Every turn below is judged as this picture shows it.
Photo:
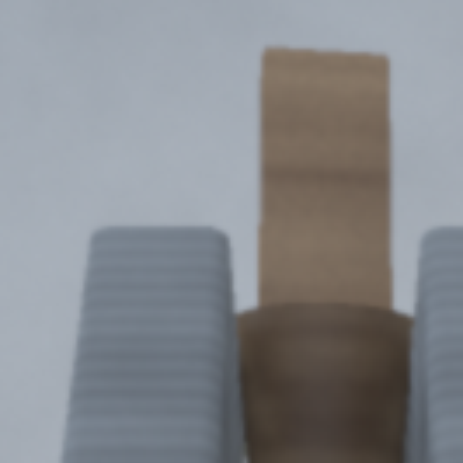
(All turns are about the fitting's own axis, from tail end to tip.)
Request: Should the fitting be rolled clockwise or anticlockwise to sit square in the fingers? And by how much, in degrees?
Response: Anticlockwise, 8°

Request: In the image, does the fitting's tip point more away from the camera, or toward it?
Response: Away
